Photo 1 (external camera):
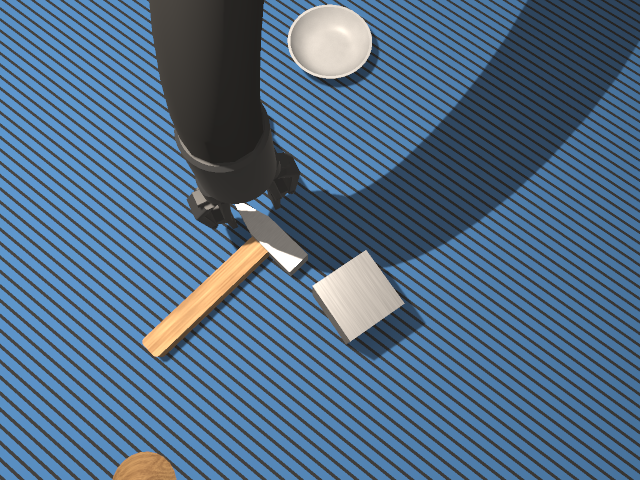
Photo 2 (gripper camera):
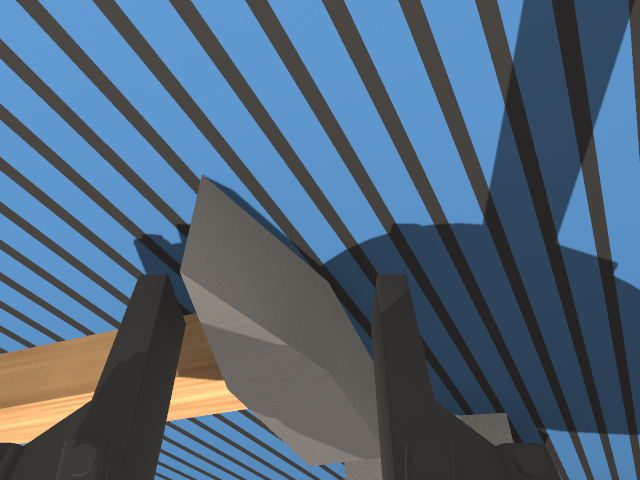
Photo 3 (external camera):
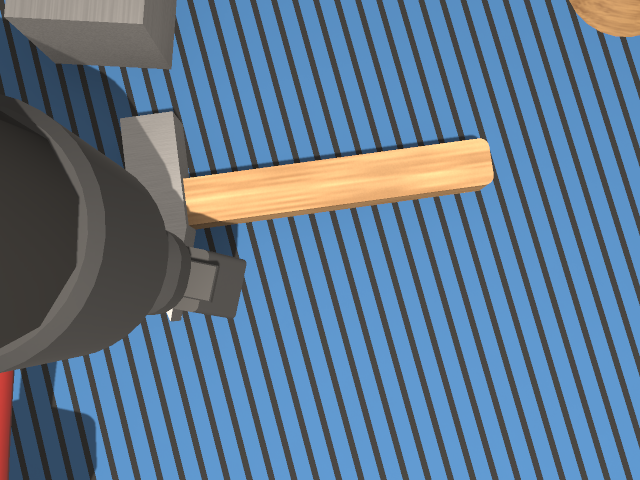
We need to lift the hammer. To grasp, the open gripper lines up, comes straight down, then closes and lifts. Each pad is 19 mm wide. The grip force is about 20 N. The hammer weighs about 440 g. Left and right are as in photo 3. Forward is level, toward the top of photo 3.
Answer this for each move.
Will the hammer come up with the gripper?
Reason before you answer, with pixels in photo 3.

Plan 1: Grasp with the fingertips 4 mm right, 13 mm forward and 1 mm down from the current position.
Open fingertips: (121, 237) and (206, 254)
Their height above the table: 16 mm
Way in: clear.
The fingers overlap it by 10 mm from their tips.
Width at the pads: 26 mm
Once gripped, the pads press on it about 10° from head-on.
Weight: about 440 g
Center of mass: (177, 199), 24 mm horizontally from the middle of where it's gripped
The pads can hold that.
Answer: Yes.
